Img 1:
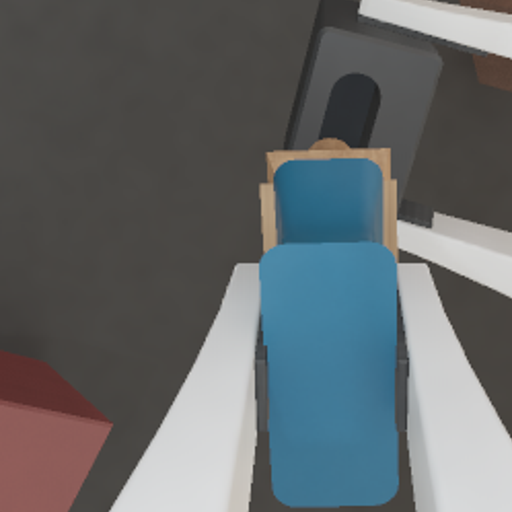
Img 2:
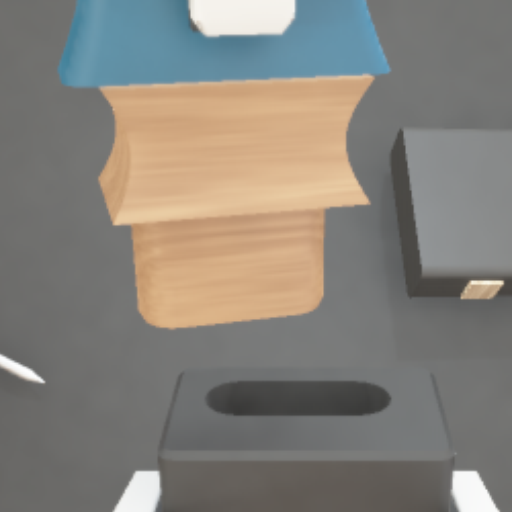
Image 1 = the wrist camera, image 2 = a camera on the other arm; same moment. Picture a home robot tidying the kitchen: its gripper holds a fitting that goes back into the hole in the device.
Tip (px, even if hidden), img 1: [331, 198]
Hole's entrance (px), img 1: [345, 135]
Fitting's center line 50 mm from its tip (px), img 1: [331, 317]
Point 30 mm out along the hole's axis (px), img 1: [347, 184]
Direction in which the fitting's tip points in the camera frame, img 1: [0.00, -0.32, 0.95]
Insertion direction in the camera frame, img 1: [0.00, -0.32, 0.95]
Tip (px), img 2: [233, 308]
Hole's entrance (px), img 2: [298, 397]
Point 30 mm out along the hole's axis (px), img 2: [297, 212]
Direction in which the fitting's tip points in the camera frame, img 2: [0.00, 0.90, 0.44]
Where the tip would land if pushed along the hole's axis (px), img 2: [236, 395]
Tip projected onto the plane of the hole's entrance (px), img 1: [331, 174]
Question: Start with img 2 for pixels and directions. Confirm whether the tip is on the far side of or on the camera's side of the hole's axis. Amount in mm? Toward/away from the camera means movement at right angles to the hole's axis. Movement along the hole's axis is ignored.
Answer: Far side, 1.2 mm
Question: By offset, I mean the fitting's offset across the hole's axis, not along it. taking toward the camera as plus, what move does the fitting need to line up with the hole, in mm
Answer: +1.2 mm
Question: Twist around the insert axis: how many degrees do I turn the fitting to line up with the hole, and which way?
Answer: 16°, clockwise
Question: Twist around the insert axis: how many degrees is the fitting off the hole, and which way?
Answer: 16°, counterclockwise
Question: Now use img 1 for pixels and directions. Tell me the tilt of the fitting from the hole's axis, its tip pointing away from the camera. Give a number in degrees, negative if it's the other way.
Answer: 0
